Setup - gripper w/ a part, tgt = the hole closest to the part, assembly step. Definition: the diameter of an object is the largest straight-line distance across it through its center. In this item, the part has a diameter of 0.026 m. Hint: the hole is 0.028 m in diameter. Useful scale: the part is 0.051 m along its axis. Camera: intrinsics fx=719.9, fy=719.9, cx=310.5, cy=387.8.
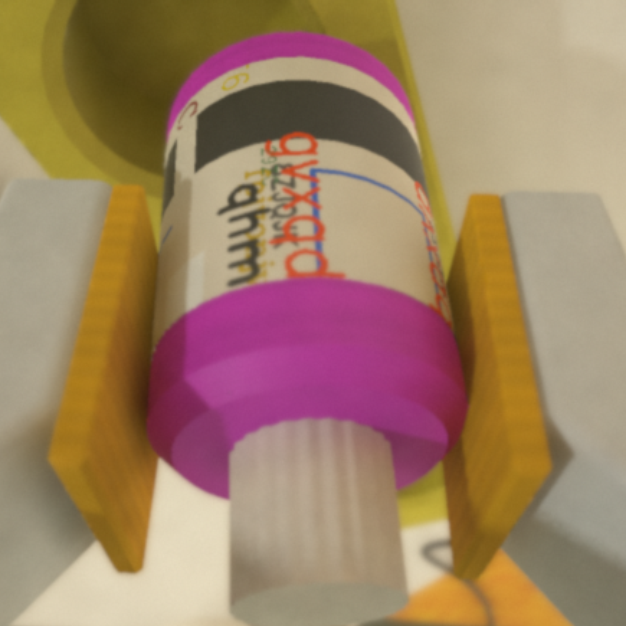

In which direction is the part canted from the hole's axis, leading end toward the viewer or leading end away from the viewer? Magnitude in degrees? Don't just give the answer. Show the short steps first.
If it were straight, the part would be seen about 36° from end-on
It's seen about 39° from end-on
Its tail end leans 39 - 36 = 3° away from the viewer, so its leading end points toward the viewer
So: 3 degrees toward
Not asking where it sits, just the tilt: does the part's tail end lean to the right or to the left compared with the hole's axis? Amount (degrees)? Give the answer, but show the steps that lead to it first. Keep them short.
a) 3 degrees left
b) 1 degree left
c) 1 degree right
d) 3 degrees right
Leading end at (291, 133)
50 mm back along its center line: (318, 597)
If it were straight, that would be at (340, 581)
The difference has a component of 18.7 px to the left
At about 14.14 px/mm, that's 18.7 / 14.14 = 1.3 mm
Its tail end leans asin(1.3 / 50) = 1° that way, so its leading end points to the right
So: b
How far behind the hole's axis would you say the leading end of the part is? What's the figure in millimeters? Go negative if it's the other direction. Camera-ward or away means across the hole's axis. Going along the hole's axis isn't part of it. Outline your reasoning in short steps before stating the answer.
Leading end at (291, 133), hole at (193, 91)
Gap along the axis ≈ 6.3 mm
Pushed straight in, it lands at (287, 99)
Its miss has a component of 10.2 px away from the viewer
Scale that way ≈ 8.12 px/mm
Offset = 10.2 / 8.12 = 1.3 mm
So: 1.3
